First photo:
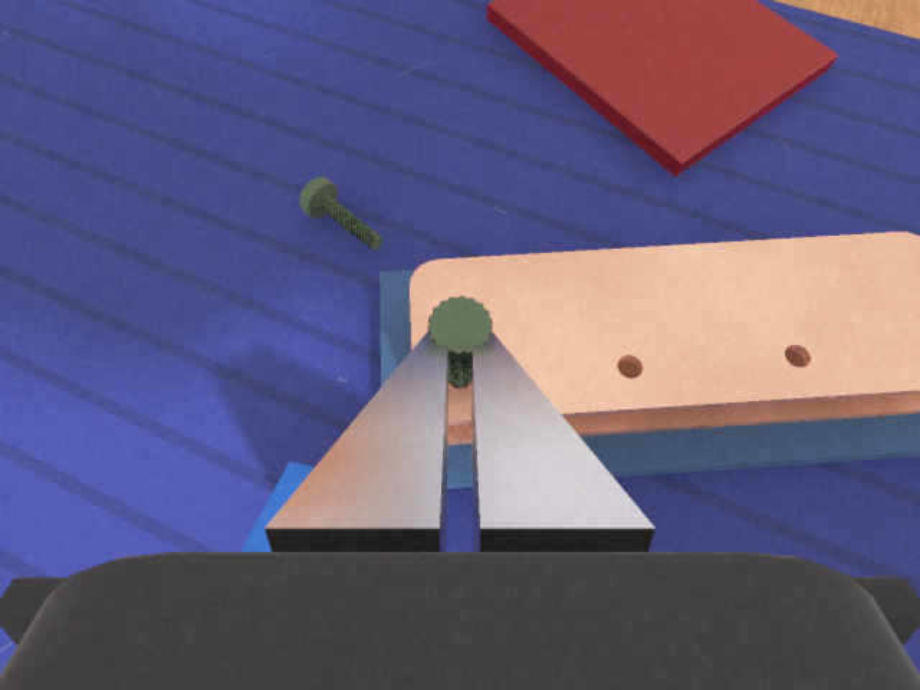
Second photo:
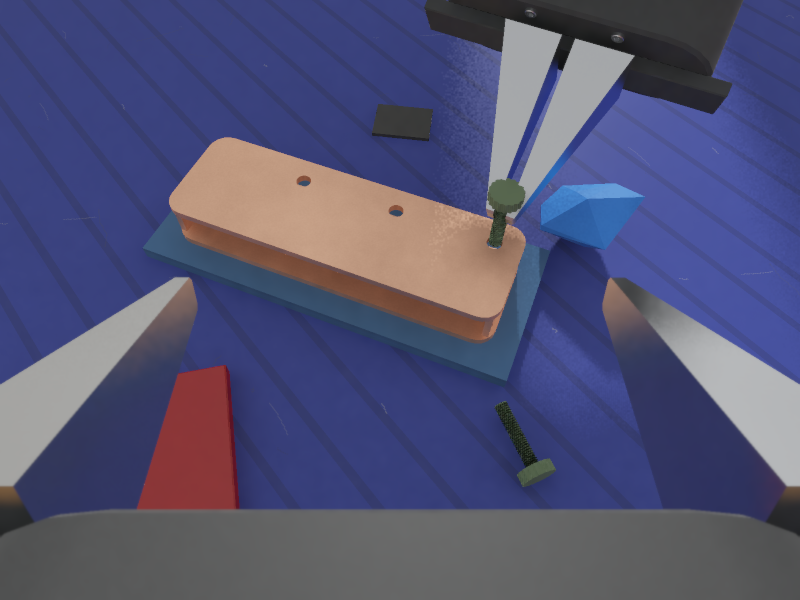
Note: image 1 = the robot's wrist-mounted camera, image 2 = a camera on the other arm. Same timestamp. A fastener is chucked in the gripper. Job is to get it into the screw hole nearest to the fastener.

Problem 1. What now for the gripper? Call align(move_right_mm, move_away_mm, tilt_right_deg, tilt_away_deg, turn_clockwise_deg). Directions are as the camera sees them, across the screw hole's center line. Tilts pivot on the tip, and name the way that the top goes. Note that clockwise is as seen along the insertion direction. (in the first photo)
align(0.1, 0.4, 0, 0, 0)
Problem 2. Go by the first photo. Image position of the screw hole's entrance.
[460, 377]
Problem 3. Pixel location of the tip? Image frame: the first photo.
[460, 378]
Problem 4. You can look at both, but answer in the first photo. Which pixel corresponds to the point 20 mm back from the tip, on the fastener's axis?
[460, 347]
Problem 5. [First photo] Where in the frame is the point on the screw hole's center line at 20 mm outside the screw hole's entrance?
[460, 346]
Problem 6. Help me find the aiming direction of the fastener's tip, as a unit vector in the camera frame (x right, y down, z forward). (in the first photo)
[0.00, 0.42, 0.91]
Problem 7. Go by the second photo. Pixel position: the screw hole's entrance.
[494, 242]
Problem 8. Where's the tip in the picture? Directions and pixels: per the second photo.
[495, 241]
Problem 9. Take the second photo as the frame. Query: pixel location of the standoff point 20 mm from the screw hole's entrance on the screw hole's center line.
[501, 213]
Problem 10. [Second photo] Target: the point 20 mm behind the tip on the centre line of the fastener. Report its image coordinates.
[502, 212]
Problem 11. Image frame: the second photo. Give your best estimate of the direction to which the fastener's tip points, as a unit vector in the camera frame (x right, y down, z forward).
[-0.01, 0.52, 0.85]
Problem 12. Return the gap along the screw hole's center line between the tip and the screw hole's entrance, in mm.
0
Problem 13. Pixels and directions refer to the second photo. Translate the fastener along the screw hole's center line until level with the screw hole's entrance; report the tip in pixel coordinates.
[495, 242]
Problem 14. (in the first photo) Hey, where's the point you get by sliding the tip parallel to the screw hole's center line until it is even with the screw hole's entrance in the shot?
[460, 379]
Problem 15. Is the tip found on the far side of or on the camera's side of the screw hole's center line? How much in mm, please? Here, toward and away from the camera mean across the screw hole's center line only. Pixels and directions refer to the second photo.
0 mm
